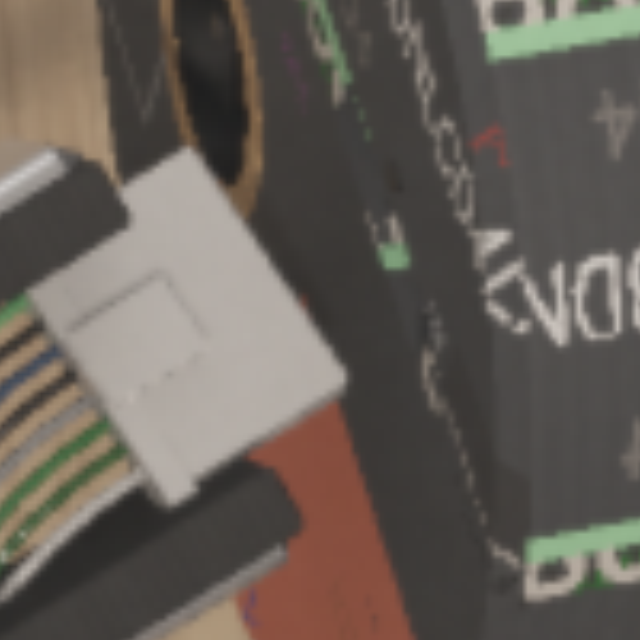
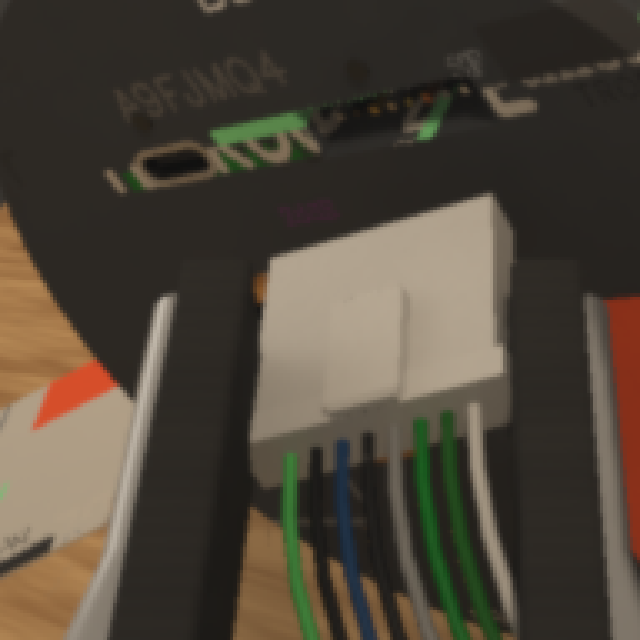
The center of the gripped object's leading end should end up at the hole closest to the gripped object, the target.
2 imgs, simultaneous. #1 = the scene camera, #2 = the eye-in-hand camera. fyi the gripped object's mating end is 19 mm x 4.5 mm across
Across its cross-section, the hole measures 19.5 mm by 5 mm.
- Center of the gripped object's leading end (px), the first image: [268, 269]
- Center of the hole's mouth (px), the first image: [381, 218]
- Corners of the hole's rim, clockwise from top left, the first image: [347, 72], [431, 328], [416, 365], [333, 111]
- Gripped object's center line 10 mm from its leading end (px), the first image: [141, 349]
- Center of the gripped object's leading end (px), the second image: [391, 242]
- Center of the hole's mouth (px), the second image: [392, 118]
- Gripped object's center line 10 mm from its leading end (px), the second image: [384, 367]
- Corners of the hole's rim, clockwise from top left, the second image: [293, 113], [467, 73], [500, 123], [324, 158]
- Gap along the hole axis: 6.5 mm
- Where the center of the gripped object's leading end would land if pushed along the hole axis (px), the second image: [424, 175]
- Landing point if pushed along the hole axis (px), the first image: [361, 252]

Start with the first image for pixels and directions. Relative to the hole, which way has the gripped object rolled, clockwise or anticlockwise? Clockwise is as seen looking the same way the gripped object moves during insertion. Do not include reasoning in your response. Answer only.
Clockwise

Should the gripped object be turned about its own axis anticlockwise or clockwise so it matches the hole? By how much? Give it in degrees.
Anticlockwise, 12°

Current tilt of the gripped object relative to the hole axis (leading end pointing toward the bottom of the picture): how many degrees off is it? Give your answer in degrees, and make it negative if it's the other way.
-22

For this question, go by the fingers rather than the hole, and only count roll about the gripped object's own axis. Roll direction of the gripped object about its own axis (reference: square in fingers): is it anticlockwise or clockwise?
Anticlockwise

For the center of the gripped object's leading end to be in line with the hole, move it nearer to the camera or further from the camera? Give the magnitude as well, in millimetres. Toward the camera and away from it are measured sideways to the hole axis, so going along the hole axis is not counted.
Nearer, 5.7 mm

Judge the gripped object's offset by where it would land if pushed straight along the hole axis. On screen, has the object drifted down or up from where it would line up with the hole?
Down

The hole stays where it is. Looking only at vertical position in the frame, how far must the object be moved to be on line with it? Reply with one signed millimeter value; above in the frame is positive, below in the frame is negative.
+2.0 mm

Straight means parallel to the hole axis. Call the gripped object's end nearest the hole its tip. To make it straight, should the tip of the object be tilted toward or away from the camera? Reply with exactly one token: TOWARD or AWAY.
AWAY

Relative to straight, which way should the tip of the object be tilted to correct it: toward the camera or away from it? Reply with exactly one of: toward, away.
away

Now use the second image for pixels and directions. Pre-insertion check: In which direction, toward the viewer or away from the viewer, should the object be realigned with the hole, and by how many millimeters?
Toward the viewer, 4.2 mm

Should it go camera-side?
Yes.
